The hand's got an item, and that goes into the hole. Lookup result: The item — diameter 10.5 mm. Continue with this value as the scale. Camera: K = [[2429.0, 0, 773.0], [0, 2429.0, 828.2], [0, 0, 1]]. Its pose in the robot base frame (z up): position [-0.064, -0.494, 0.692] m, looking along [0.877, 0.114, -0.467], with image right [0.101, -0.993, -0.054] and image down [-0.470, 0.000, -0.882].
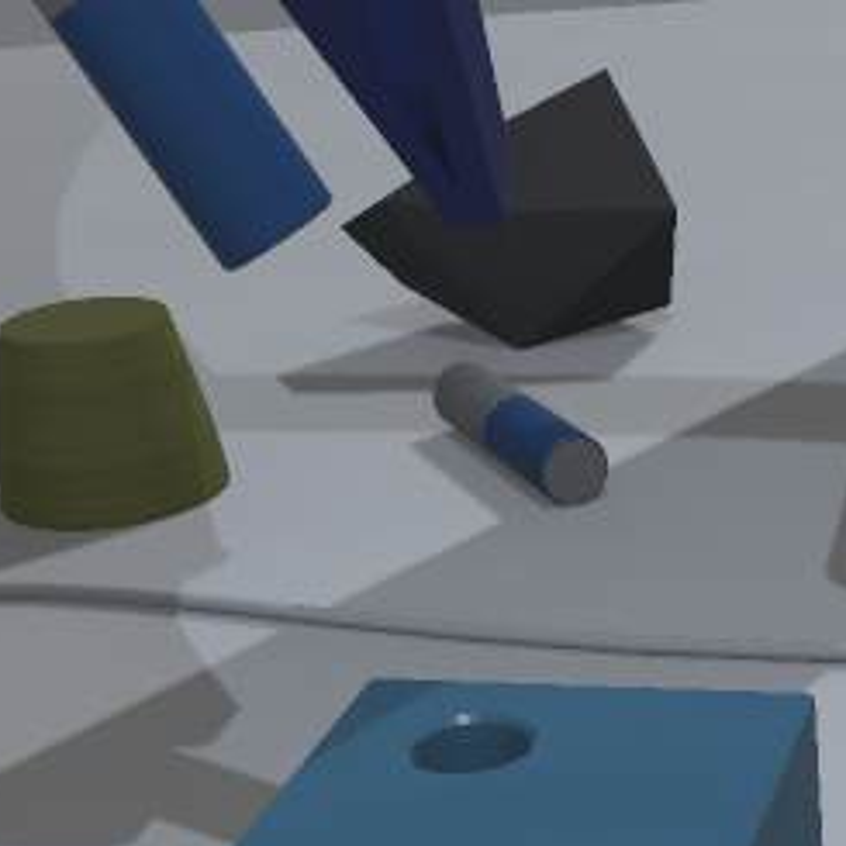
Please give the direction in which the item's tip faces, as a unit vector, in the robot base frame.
[0.01, -0.48, -0.88]
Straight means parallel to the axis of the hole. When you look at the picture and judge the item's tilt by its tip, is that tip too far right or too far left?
The tip is too far right.
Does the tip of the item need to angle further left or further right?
Further left
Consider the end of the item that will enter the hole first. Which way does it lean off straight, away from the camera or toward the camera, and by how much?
Toward the camera, 8°
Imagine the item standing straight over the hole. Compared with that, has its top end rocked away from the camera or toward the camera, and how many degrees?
Away from the camera, 8 degrees.
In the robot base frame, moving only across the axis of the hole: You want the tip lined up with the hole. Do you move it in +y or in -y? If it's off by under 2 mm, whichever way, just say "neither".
-y
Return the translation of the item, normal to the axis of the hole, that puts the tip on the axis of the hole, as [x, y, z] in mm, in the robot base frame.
[2.5, -9.5, 0.0]
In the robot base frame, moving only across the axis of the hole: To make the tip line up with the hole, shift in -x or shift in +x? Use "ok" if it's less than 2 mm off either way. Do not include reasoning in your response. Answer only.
+x
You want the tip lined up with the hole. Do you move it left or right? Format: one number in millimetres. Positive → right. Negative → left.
9.8
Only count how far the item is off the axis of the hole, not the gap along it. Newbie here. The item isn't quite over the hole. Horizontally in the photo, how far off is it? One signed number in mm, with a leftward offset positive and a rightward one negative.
+9.8 mm
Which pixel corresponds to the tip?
(281,237)
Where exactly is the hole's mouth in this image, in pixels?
(469,742)
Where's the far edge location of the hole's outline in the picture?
(465,717)
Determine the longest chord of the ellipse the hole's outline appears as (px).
123 px
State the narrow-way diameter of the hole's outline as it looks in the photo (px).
52 px
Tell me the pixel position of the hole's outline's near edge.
(474,769)
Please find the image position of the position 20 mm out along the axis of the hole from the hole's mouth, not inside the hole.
(443,531)
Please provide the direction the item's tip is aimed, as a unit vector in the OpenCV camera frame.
[0.52, 0.77, 0.37]
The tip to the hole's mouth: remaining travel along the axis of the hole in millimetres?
46.0 mm
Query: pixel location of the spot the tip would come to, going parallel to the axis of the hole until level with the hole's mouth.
(358,755)
